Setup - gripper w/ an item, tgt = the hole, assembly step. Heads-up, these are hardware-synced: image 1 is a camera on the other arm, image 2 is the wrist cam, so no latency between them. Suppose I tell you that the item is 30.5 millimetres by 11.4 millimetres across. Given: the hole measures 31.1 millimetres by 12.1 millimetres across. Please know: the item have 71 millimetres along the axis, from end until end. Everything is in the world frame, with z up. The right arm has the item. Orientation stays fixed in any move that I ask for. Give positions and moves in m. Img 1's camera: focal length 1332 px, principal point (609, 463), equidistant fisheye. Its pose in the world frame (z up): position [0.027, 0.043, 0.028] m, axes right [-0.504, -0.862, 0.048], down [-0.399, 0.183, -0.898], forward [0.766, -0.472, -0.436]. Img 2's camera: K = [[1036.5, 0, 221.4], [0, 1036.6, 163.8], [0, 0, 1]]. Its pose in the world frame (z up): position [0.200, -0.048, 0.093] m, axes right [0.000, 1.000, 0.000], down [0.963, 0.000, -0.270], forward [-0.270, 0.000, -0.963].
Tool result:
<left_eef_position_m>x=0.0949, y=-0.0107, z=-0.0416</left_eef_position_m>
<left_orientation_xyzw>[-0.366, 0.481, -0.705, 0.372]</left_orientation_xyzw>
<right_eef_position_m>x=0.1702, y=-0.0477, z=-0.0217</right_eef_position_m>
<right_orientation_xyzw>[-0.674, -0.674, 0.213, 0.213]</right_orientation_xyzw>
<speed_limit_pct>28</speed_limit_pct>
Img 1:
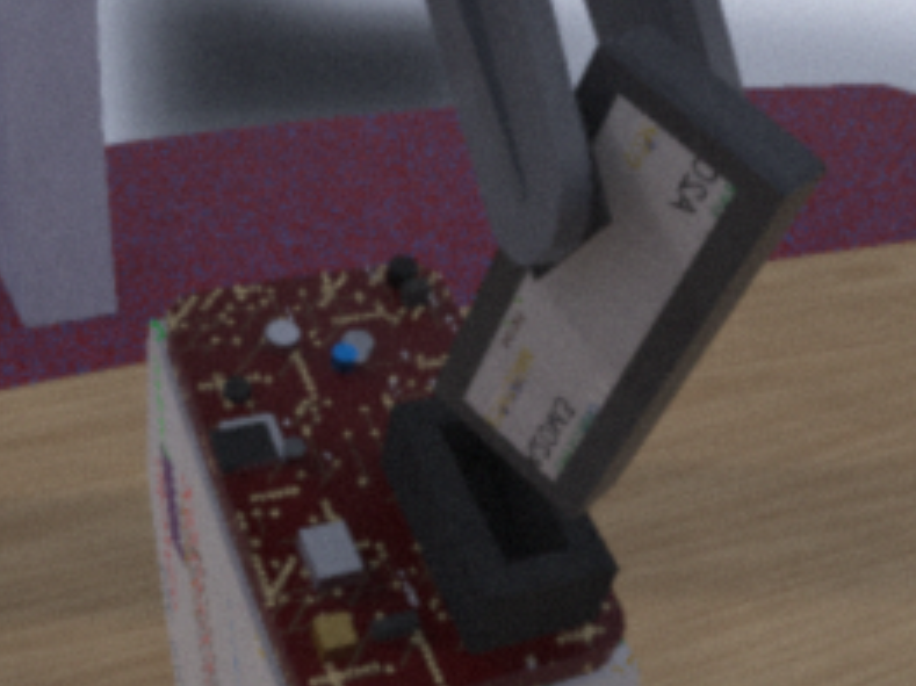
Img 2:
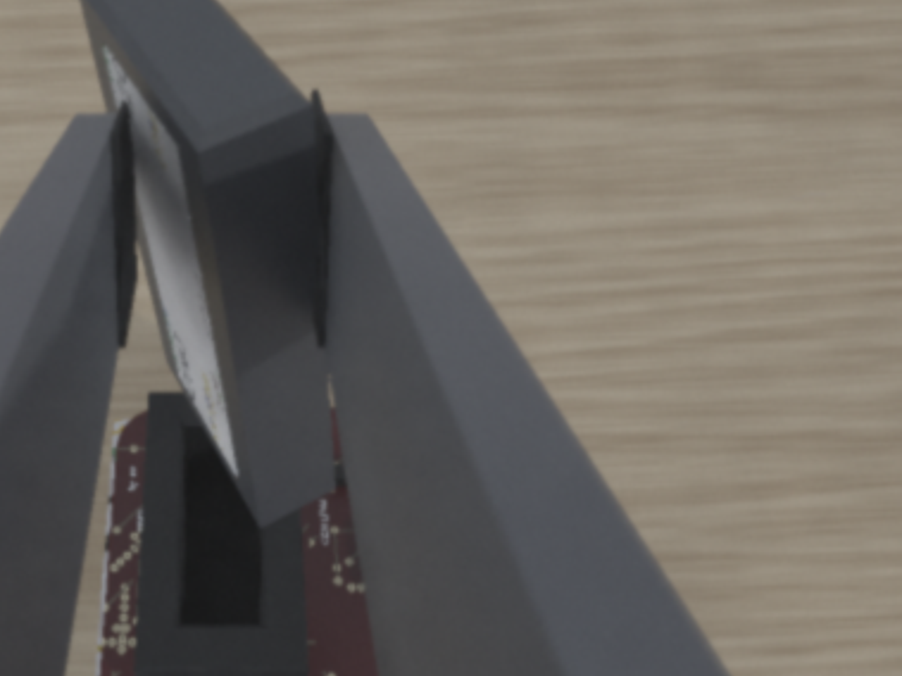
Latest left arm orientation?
[-0.366, 0.481, -0.705, 0.372]
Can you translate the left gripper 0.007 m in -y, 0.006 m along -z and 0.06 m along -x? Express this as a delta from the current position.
x=-0.0600, y=-0.0070, z=-0.0060
